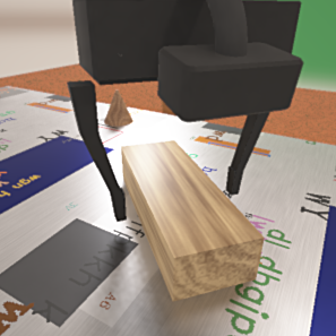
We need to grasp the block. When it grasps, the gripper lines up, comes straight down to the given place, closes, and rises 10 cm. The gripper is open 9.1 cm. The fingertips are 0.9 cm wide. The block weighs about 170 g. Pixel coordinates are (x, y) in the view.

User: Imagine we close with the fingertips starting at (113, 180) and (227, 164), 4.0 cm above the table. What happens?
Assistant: The fingers miss it, and close on air.
